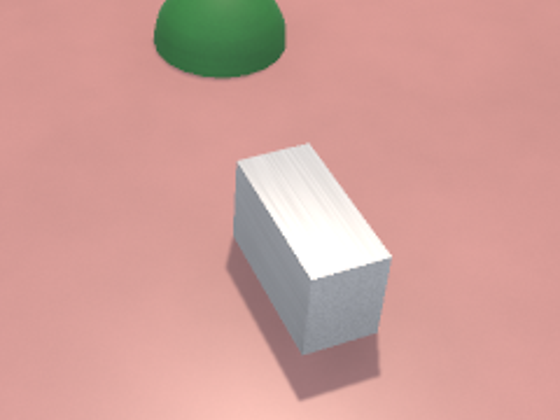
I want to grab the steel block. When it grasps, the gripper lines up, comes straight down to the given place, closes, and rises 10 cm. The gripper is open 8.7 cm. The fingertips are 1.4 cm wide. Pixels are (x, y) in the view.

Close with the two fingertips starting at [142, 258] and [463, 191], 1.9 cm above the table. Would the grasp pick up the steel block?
Yes
